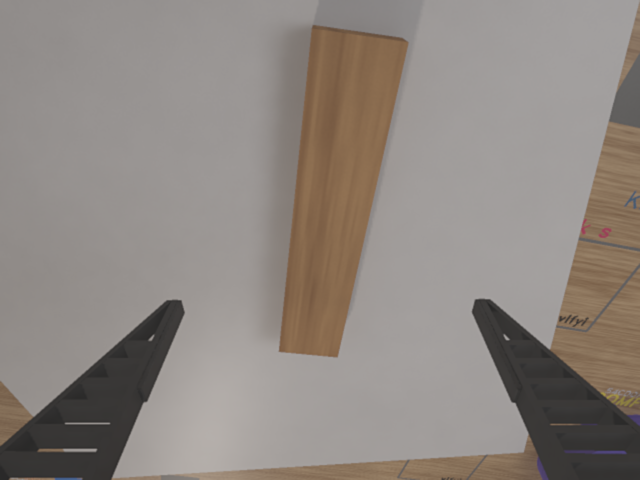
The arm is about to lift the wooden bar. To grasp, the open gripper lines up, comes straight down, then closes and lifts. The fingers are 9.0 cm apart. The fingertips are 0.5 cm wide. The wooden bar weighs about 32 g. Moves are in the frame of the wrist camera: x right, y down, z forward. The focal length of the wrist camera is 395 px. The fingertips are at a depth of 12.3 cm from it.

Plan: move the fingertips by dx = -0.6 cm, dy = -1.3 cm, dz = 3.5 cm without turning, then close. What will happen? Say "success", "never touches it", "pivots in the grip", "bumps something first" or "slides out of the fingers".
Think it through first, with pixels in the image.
Open fingertips: (198, 258) and (422, 257)
Their height above the table: 1.8 cm
Way in: clear.
Between the pads: nothing. They close 0.6 cm short of it.
Answer: never touches it

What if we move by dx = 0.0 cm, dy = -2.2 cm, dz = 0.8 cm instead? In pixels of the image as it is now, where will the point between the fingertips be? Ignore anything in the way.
(326, 236)

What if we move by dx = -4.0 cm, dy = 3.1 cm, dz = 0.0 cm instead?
(200, 404)
